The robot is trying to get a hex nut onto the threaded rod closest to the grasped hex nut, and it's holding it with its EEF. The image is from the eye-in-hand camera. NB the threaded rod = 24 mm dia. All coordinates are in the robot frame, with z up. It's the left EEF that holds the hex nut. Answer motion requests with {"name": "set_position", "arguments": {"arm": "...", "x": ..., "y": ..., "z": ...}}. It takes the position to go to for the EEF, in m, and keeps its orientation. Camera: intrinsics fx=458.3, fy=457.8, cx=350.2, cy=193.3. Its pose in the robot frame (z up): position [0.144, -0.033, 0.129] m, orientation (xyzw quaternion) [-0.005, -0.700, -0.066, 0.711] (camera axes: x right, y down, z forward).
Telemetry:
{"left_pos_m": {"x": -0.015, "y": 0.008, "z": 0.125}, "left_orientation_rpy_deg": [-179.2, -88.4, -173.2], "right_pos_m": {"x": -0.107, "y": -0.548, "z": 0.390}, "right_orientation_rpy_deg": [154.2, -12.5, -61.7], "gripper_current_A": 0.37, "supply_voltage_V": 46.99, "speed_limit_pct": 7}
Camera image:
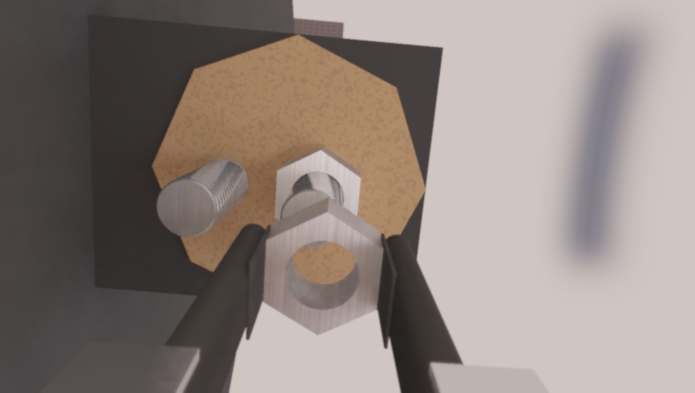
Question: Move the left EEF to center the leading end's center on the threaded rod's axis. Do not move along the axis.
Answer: {"name": "set_position", "arguments": {"arm": "left", "x": -0.014, "y": -0.004, "z": 0.118}}
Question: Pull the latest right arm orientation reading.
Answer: [154.2, -12.5, -61.7]
